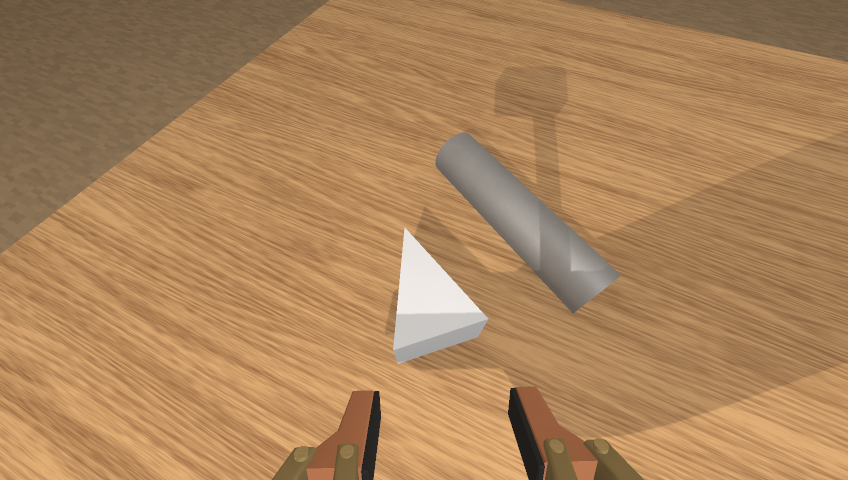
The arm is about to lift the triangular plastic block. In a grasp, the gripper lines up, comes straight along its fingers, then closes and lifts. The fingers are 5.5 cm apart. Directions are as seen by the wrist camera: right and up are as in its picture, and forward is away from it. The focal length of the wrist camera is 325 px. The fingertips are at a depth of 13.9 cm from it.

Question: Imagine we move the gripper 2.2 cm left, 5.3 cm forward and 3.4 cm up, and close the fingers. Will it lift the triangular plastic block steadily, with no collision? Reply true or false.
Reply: false
